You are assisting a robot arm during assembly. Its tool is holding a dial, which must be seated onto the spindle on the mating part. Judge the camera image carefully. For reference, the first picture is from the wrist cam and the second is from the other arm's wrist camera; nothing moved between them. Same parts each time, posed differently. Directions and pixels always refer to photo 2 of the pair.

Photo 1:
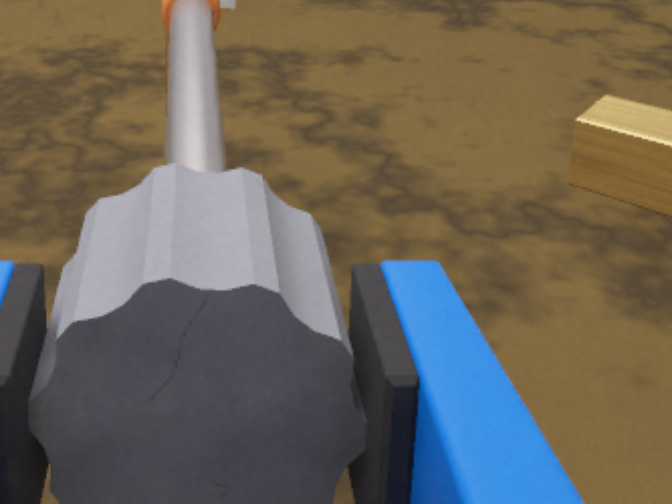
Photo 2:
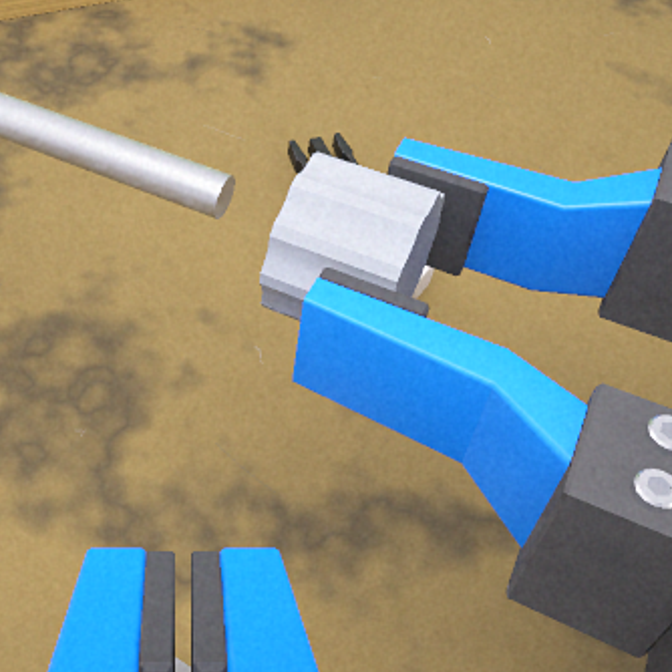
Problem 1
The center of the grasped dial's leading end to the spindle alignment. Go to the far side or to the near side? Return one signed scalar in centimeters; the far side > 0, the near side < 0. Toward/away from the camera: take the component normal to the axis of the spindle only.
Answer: -0.11

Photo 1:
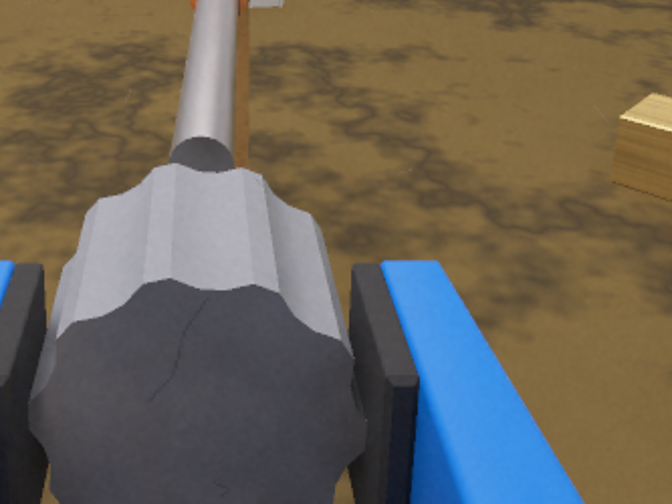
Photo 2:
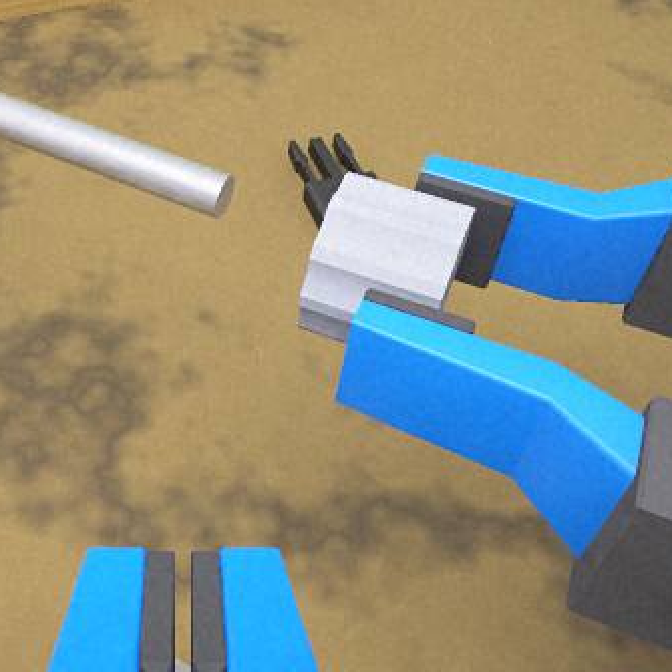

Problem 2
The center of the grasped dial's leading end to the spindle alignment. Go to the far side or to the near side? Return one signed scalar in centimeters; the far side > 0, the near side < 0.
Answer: -0.29

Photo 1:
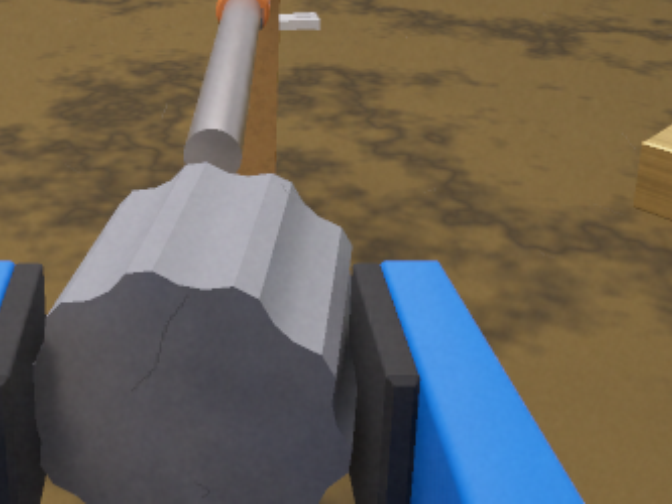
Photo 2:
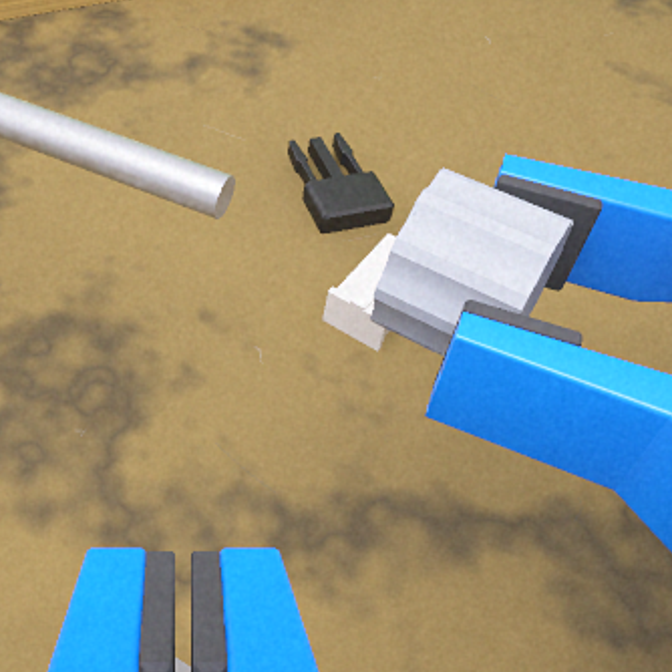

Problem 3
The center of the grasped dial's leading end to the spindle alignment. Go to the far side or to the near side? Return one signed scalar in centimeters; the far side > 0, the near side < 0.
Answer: -0.29
